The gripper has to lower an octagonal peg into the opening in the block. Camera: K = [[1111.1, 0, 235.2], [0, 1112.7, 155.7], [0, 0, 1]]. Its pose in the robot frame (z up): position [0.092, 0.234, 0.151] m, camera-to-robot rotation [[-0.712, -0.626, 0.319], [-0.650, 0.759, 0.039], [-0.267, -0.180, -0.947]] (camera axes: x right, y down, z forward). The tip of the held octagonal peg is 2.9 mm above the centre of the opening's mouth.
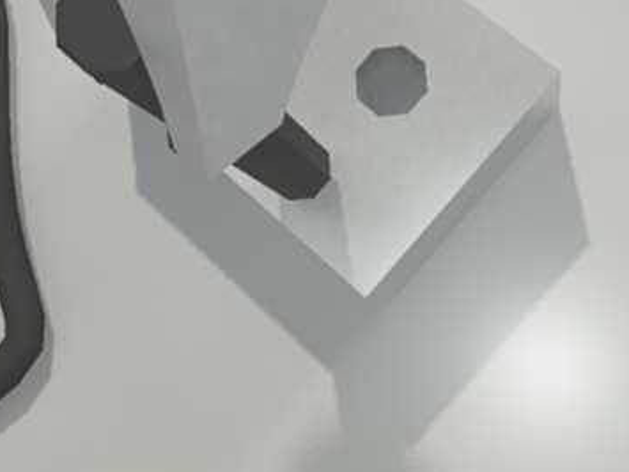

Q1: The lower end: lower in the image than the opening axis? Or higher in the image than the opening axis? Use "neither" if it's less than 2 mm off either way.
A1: lower
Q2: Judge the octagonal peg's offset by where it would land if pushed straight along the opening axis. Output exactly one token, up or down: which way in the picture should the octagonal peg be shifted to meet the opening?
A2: up
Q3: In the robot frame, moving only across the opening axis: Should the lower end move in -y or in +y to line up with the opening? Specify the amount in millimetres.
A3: -y, 15 mm
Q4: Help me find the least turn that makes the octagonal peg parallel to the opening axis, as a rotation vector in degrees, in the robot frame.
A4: [0, 0, 0]
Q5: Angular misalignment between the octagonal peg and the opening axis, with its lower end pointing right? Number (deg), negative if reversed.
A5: +0.3
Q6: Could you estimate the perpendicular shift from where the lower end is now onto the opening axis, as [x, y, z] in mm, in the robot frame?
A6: [-0.6, -15.3, 0.0]
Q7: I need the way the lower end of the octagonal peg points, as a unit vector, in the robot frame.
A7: [0.00, 0.00, -1.00]
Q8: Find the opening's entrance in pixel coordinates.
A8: (390, 80)
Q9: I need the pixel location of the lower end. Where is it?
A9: (300, 169)
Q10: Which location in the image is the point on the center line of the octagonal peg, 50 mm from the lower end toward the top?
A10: (160, 60)
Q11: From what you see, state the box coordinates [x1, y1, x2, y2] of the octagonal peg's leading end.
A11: [272, 141, 327, 197]
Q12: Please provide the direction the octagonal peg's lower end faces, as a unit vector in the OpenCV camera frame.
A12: [0.27, 0.18, 0.95]
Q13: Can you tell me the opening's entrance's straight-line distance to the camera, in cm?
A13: 13.7 cm
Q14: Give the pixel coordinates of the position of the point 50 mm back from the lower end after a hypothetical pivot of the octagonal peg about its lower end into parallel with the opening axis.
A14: (163, 60)
